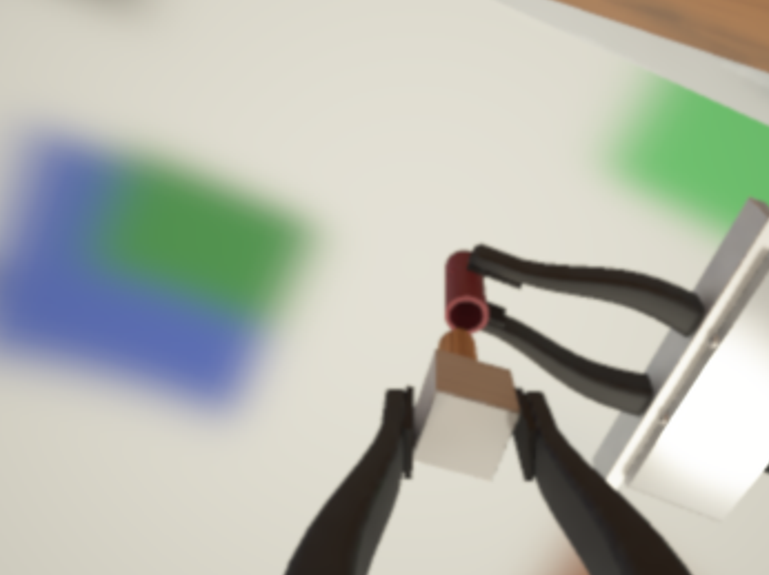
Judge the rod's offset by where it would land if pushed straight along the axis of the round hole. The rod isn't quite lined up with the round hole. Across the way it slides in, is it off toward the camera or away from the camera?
toward
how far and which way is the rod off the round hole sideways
3.2 mm left
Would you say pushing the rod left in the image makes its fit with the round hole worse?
Yes
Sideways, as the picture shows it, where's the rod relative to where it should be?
Too far left
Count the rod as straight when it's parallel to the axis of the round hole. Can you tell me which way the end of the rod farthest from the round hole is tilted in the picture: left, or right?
Right
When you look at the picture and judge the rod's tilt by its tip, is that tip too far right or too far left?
The tip is too far left.
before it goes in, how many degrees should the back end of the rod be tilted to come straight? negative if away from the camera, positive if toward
-7°
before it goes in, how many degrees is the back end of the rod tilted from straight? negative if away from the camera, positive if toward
+7°
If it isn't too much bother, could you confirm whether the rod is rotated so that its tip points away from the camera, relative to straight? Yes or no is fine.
Yes
